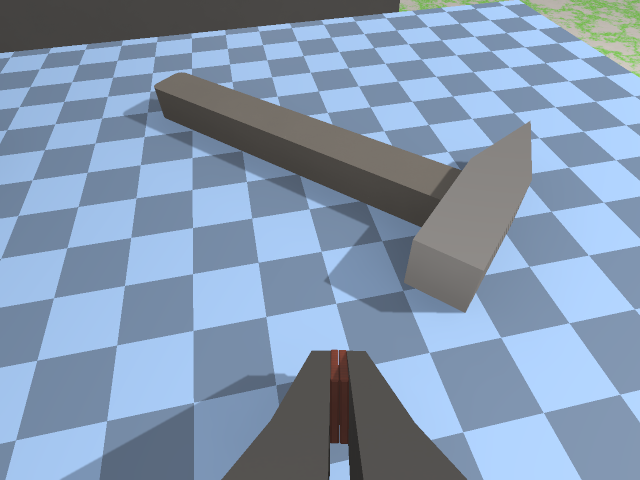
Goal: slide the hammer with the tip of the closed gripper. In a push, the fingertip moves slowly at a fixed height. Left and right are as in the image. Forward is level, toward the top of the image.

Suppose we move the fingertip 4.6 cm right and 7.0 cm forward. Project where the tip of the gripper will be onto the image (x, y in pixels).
(440, 218)

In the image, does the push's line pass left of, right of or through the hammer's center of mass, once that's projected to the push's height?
Through it

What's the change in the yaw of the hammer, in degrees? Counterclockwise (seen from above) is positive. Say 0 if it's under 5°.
0
